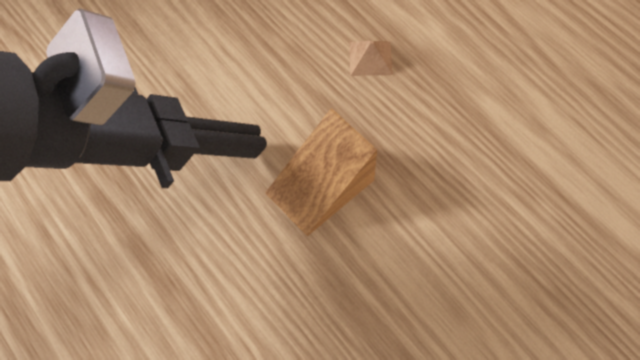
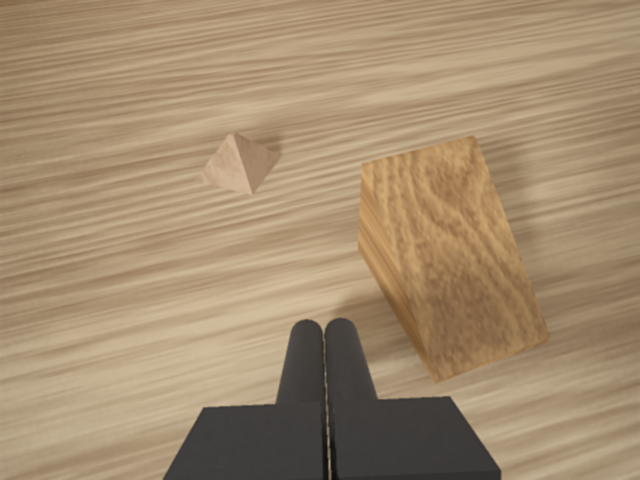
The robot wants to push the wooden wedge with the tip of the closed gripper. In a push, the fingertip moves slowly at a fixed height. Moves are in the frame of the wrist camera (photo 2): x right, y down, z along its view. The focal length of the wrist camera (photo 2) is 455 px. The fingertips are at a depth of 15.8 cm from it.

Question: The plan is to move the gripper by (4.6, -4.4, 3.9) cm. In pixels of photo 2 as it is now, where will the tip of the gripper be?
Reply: (429, 223)

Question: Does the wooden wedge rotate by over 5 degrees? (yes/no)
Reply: yes

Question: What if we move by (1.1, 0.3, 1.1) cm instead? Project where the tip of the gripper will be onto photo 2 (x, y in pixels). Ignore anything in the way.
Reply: (354, 347)

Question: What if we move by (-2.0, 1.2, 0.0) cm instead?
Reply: (266, 381)

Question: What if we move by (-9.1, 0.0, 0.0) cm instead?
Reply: (61, 347)
